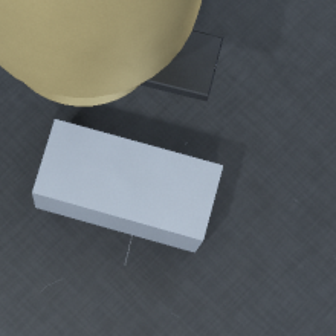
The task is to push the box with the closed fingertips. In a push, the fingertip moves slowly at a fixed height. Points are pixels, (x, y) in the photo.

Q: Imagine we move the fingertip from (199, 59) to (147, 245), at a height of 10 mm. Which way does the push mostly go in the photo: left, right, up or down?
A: down

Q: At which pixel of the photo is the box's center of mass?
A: (126, 187)

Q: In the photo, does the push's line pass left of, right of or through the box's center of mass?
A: Right of it

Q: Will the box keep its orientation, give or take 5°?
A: No.
